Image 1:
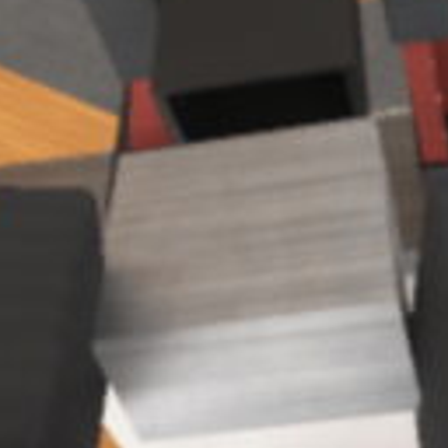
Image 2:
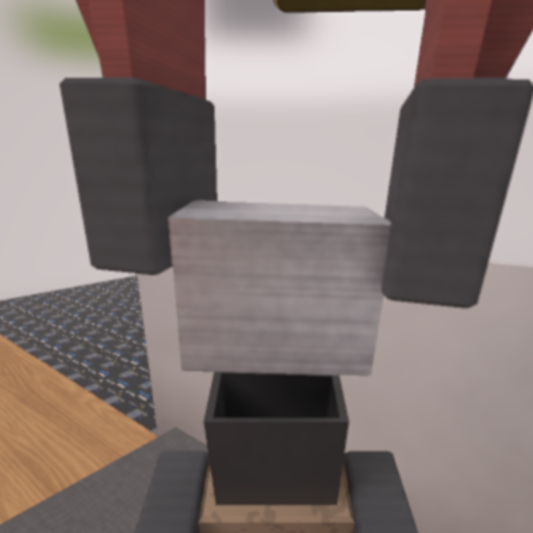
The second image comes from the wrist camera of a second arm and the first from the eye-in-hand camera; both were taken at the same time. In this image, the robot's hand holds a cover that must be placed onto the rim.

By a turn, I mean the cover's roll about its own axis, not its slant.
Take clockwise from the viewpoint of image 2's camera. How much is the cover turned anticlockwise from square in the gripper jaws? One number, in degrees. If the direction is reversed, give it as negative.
12.8
